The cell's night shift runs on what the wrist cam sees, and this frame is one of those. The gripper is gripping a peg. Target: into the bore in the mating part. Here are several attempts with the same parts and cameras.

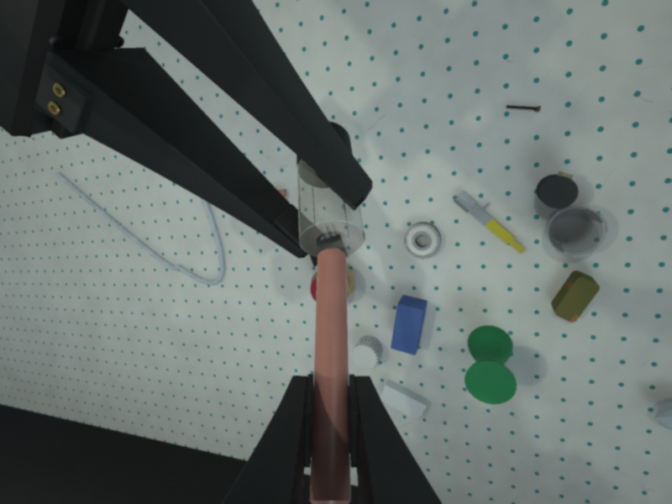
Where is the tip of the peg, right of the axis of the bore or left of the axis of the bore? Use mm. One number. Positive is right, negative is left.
-0.6

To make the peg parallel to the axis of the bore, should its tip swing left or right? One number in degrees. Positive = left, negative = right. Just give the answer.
4.6

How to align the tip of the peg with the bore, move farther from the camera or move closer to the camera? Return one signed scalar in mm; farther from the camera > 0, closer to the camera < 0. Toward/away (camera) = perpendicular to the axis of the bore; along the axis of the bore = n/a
-6.5
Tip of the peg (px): [331, 252]
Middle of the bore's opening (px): [332, 241]
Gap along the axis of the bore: 0.8 mm

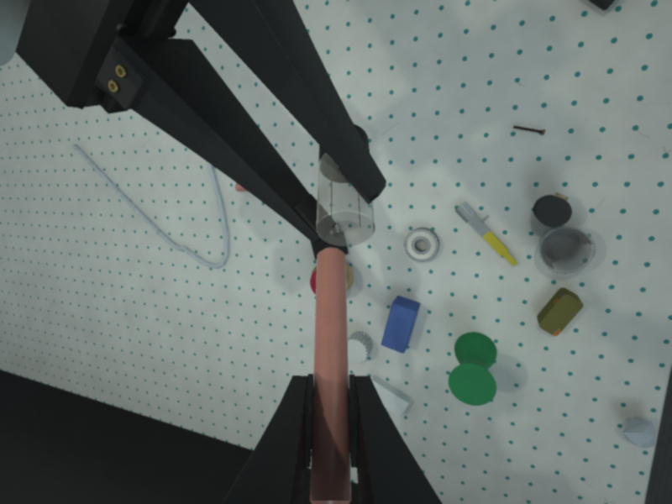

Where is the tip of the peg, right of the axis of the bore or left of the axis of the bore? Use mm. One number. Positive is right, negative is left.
-6.0

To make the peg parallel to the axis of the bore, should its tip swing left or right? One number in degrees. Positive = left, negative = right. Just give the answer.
-0.2

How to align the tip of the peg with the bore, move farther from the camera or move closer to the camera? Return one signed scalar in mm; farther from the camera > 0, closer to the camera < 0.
5.2
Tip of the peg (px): [331, 252]
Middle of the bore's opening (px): [345, 230]
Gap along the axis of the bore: 15.1 mm

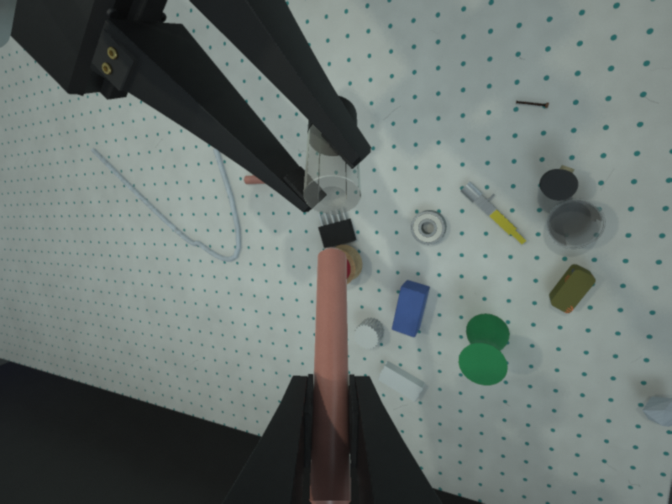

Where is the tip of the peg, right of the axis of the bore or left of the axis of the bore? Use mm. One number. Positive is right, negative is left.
0.0

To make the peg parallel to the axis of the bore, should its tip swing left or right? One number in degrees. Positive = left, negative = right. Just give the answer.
0.0

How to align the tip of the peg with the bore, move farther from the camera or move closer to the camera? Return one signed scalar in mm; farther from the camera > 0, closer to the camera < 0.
0.0
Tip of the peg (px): [331, 252]
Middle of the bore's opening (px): [332, 196]
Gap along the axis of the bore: 29.7 mm

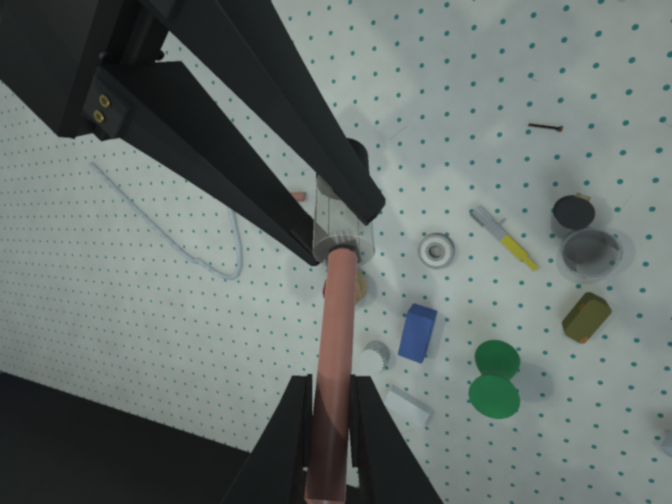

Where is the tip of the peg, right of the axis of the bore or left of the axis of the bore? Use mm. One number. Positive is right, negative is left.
-0.2

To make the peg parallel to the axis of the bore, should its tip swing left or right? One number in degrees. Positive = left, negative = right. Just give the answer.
4.2

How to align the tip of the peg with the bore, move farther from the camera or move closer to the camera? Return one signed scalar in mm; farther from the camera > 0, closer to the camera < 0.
3.2
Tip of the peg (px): [343, 253]
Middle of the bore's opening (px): [343, 253]
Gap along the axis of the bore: 2.1 mm
